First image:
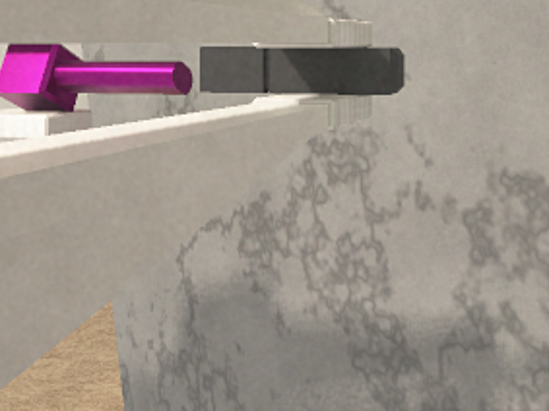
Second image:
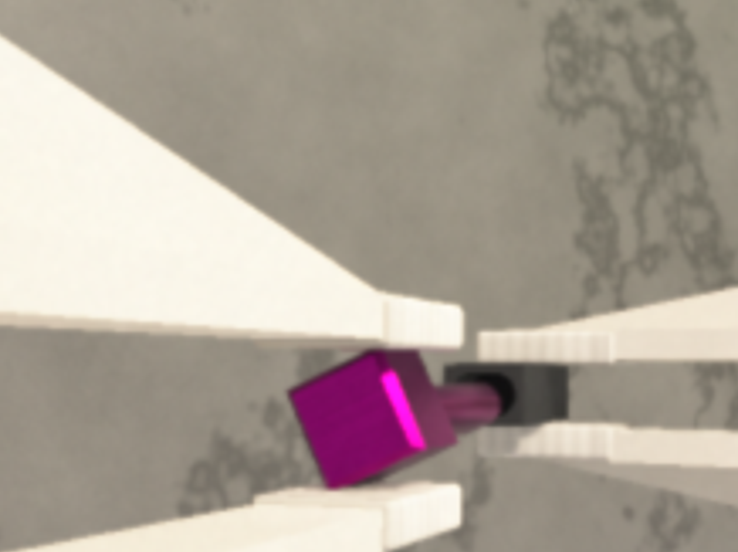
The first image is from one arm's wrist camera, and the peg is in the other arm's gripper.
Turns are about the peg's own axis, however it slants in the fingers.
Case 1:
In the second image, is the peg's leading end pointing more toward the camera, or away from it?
Away

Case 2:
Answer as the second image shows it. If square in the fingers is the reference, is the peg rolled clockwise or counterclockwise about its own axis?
Counterclockwise
